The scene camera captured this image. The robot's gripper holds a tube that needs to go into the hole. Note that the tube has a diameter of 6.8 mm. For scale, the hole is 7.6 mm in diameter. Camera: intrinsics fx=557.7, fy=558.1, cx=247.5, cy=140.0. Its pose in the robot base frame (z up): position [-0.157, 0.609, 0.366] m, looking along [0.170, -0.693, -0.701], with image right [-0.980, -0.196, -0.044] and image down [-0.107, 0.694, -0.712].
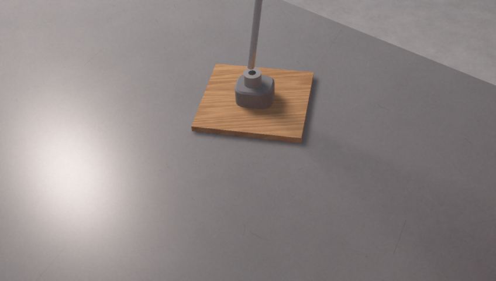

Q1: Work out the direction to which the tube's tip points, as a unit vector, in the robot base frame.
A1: [0.14, -0.06, -0.99]

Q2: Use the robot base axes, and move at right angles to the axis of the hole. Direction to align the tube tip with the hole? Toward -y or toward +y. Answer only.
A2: -y

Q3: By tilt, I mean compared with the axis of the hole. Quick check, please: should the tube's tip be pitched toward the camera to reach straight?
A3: Yes

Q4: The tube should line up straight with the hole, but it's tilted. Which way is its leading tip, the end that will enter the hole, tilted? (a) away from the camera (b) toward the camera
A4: a

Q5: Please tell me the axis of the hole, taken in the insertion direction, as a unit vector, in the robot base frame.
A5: [0.00, 0.00, -1.00]

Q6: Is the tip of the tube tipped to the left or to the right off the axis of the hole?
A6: Left

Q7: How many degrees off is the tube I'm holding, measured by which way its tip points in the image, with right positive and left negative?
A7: -7°
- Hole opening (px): (252, 72)
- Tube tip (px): (250, 67)
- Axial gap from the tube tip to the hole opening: 8.6 mm
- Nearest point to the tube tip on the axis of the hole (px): (251, 65)
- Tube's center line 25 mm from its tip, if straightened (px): (249, 45)
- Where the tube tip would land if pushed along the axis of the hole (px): (251, 74)
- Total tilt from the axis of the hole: 9°
